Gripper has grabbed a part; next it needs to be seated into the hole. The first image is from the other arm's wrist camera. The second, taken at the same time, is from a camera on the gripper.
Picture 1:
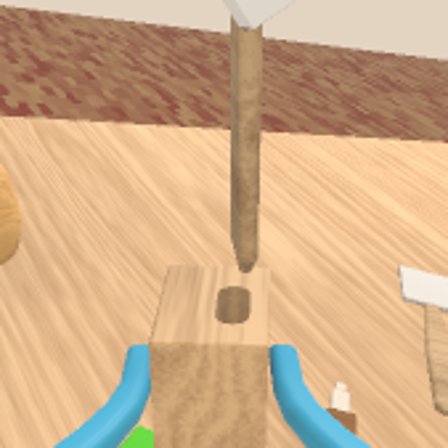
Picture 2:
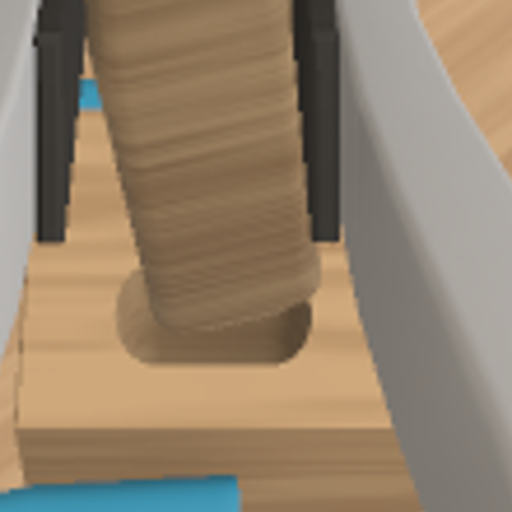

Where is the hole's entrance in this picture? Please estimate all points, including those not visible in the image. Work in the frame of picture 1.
[233, 304]
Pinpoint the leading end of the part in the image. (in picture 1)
[243, 262]
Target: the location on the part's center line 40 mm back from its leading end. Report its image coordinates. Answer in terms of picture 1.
[245, 79]
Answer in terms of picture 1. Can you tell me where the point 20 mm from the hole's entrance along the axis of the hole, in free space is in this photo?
[233, 220]
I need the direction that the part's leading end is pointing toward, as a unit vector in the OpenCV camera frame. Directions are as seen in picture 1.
[0.01, 0.83, 0.56]
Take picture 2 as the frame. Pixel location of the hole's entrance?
[213, 312]
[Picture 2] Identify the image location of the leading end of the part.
[238, 302]
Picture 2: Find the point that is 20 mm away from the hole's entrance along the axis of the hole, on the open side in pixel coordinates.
[213, 221]
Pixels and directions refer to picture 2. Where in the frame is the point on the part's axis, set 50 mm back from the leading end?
[193, 23]
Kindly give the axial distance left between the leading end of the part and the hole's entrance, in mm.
9.2 mm
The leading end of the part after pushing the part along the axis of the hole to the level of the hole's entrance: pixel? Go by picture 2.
[238, 342]
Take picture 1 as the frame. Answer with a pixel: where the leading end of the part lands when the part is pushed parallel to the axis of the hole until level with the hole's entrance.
[243, 300]
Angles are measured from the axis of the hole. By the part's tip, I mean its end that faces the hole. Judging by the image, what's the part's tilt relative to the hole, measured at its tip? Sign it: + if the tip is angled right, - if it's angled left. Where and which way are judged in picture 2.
4°
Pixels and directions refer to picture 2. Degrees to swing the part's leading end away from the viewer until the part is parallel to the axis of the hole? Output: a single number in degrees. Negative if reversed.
0
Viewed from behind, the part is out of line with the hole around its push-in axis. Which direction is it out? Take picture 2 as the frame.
Counterclockwise
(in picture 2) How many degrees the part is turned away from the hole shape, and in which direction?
10° counterclockwise
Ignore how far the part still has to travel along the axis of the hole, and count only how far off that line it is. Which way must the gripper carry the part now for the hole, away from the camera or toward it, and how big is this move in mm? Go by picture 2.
Away from the camera, 2.1 mm.
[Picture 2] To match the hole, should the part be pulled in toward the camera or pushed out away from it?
Pushed out
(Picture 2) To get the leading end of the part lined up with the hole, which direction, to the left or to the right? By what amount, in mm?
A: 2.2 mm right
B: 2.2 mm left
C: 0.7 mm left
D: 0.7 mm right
B
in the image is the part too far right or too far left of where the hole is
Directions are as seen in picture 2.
too far right
